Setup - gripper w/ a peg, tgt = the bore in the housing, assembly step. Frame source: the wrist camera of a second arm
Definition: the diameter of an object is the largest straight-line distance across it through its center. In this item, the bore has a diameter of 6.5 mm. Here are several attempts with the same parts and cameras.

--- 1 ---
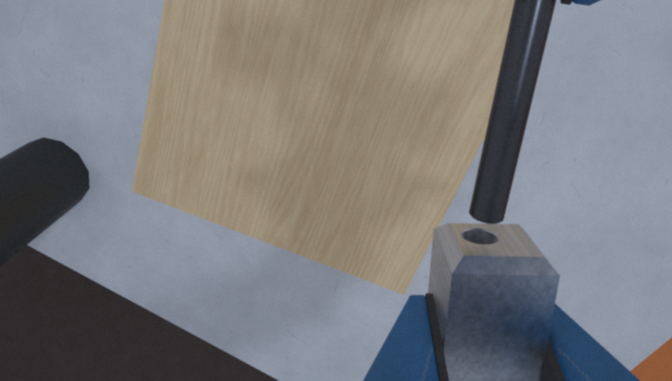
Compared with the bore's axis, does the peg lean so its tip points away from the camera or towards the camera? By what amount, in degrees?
Towards, 3 deg
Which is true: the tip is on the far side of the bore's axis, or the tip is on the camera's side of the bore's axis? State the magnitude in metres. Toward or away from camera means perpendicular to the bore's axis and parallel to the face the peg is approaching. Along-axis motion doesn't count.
Camera's side, 0.002 m
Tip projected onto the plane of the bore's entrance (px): (482, 241)

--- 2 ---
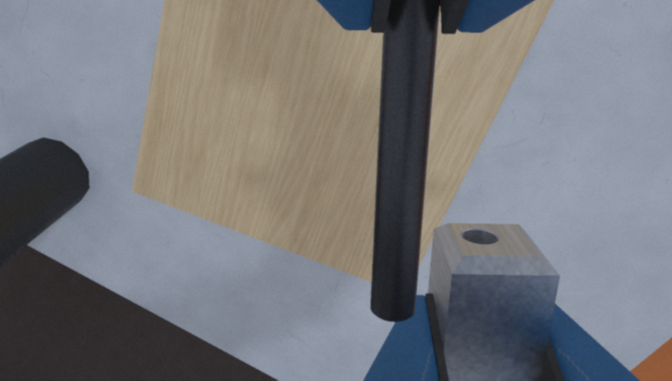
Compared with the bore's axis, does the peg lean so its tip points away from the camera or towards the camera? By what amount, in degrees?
0 deg
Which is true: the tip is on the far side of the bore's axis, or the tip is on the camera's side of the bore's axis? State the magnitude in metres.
Camera's side, 0.031 m
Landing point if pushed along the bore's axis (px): (391, 318)

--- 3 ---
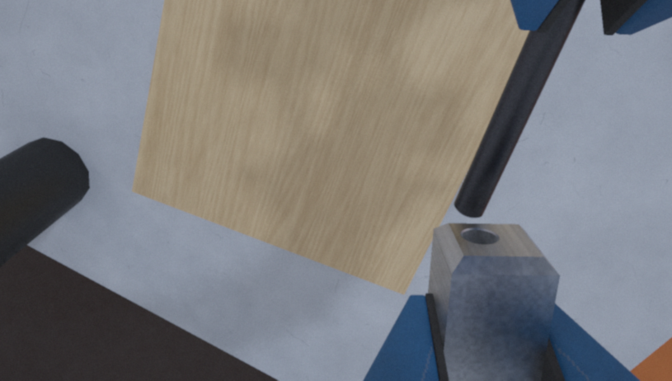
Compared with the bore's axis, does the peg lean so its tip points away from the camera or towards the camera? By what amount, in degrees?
Away, 6 deg
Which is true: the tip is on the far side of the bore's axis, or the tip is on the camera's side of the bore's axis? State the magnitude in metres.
Far side, 0.010 m
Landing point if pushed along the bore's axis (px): (467, 214)

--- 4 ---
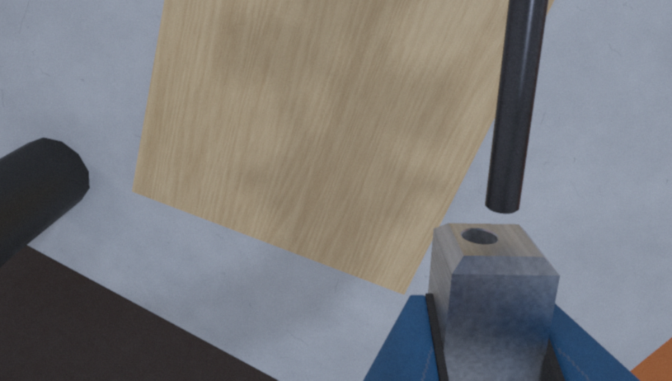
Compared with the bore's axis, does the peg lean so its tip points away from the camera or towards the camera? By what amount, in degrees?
Towards, 1 deg
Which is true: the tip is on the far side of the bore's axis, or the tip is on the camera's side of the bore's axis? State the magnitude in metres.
Far side, 0.003 m
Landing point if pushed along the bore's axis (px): (498, 232)

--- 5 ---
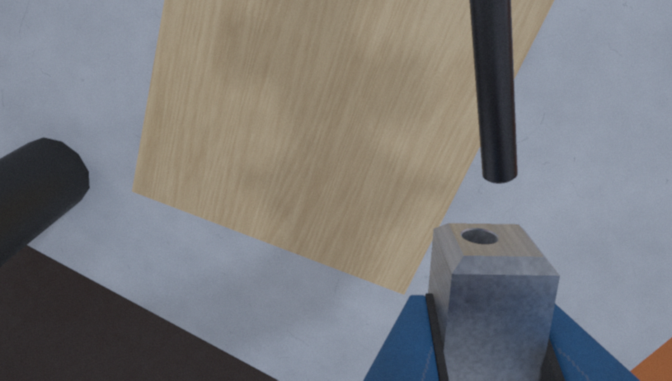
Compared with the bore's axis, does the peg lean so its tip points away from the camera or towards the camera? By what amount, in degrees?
Away, 12 deg
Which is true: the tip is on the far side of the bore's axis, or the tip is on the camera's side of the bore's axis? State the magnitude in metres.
Far side, 0.003 m
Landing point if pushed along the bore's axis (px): (492, 232)

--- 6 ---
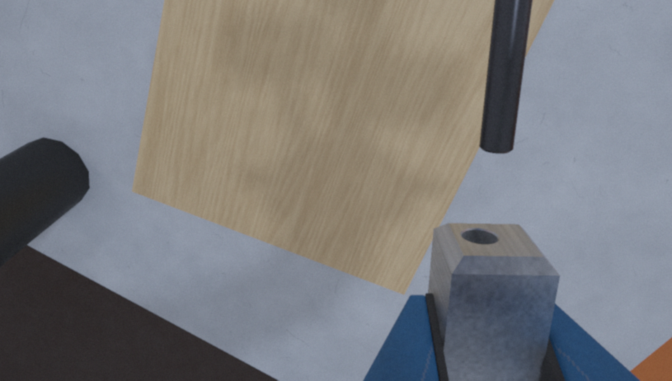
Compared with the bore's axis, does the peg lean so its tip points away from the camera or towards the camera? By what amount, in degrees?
0 deg
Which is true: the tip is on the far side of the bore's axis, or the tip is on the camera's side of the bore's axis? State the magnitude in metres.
Far side, 0.007 m
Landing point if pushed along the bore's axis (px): (486, 222)
